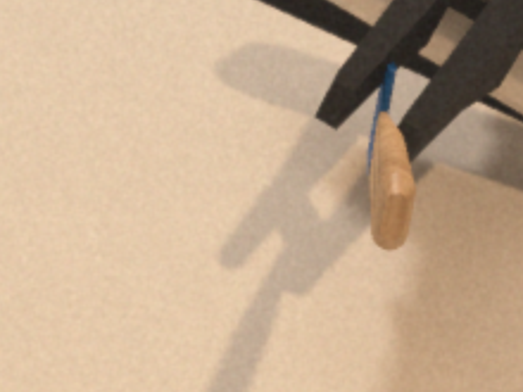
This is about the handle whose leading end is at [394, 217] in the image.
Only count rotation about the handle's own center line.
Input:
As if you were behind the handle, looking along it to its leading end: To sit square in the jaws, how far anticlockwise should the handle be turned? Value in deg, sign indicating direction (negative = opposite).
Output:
+20
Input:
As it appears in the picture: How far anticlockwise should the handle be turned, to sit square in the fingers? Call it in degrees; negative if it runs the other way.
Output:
-20
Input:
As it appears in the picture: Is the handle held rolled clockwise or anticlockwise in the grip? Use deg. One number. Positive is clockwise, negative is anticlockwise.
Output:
-20
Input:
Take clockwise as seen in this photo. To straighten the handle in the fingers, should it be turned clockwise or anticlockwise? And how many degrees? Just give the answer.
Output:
20 degrees clockwise
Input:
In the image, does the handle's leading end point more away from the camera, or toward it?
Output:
Toward
